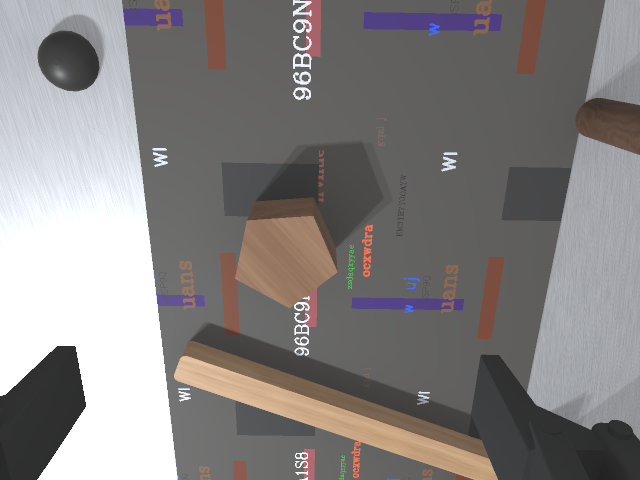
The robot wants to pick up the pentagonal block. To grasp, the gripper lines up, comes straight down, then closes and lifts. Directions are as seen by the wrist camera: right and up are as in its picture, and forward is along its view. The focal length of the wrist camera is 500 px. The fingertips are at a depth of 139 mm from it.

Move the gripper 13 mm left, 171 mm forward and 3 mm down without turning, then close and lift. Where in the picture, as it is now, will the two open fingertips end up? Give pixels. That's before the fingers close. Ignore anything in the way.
(192, 306) and (369, 310)

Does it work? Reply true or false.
false

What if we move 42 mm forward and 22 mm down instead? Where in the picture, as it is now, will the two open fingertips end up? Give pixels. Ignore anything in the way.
(136, 405) and (439, 412)

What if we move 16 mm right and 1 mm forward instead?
(139, 376) and (530, 384)

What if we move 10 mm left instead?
(45, 377) and (440, 385)

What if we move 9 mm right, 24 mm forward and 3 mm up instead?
(145, 347) and (481, 354)

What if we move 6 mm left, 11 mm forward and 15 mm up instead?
(79, 319) and (445, 326)

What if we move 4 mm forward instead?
(88, 373) and (470, 381)

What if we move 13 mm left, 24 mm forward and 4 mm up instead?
(78, 343) and (414, 350)
